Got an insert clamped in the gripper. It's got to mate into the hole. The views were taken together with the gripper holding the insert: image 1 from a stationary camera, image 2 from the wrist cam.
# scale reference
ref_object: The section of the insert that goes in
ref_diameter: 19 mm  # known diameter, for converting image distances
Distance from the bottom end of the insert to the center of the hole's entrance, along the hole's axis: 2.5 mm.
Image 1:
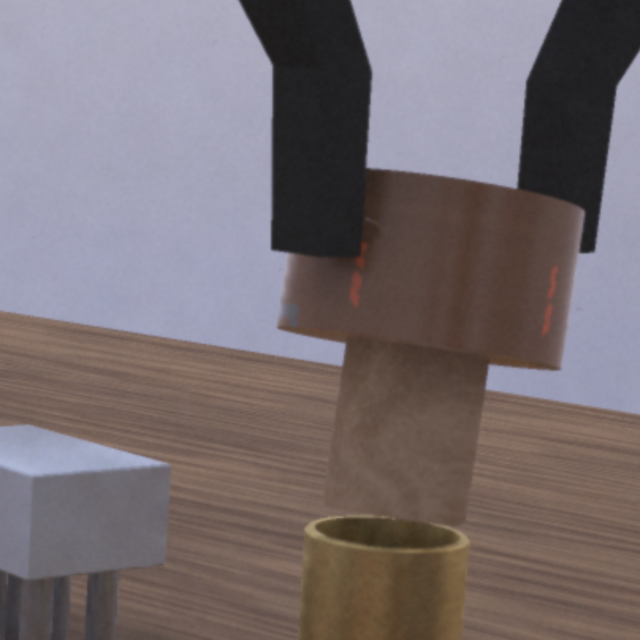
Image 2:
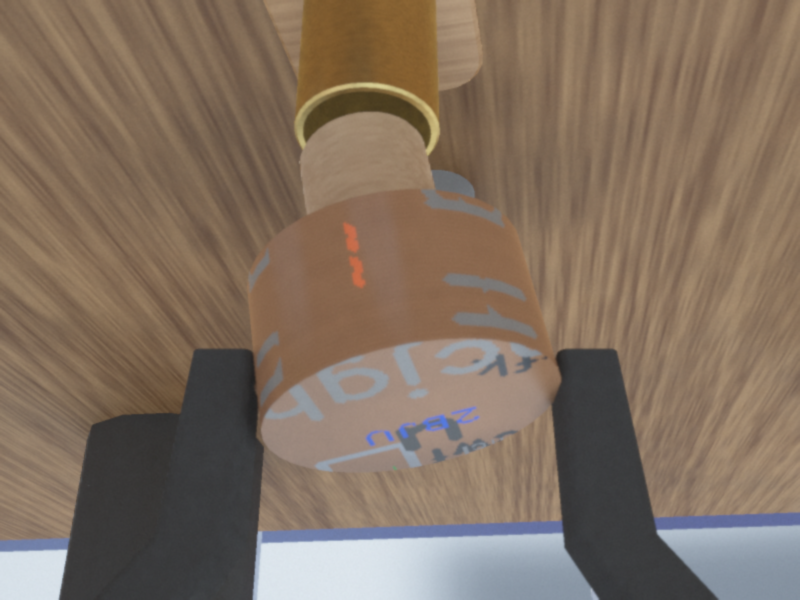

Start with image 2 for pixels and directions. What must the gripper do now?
Tilt the insert's rear end 10° left and 4° to the far side, pivoting on its leading end. Shift the insert 0.7 mm right and 1.6 mm to the near side. Then push it straight in.
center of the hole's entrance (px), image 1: [387, 531]
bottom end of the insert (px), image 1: [392, 516]
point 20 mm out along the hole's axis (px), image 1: [398, 382]
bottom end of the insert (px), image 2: [361, 154]
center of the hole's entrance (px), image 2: [367, 135]
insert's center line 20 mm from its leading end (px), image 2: [383, 263]
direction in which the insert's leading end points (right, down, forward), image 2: [-0.17, -0.84, 0.51]
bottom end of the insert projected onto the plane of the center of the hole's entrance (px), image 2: [362, 141]
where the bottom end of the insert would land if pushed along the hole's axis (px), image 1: [391, 534]
